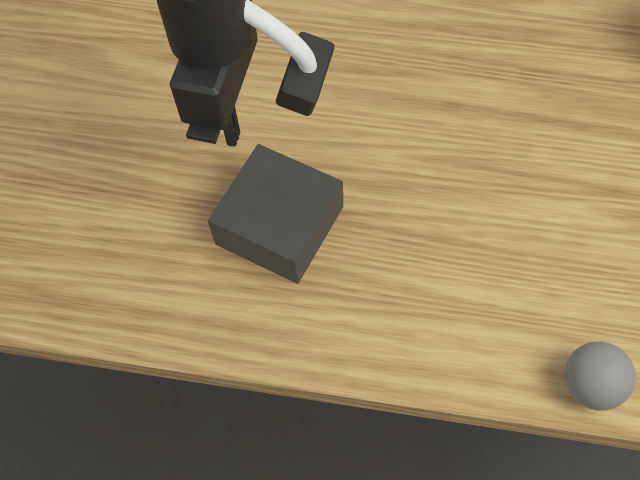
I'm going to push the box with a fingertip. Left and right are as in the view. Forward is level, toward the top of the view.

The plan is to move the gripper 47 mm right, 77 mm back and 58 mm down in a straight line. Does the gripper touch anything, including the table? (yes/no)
yes
